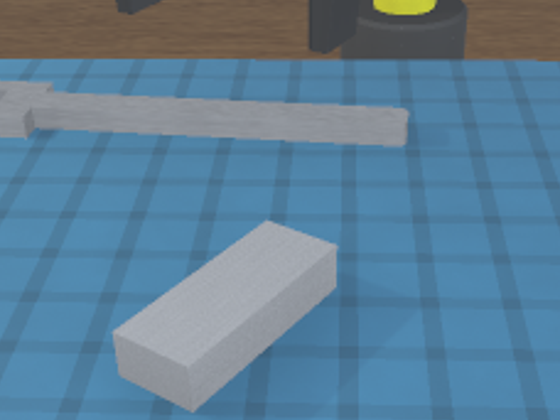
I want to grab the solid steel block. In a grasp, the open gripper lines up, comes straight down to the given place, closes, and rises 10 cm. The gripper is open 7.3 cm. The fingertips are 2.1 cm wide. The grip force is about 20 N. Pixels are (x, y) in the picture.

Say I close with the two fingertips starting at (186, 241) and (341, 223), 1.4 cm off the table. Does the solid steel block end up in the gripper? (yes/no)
no
